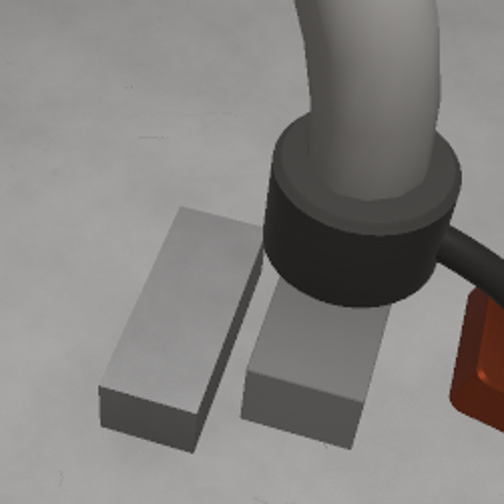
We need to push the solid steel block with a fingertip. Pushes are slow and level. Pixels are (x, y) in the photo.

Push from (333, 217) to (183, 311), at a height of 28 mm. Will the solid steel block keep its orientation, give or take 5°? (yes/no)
no
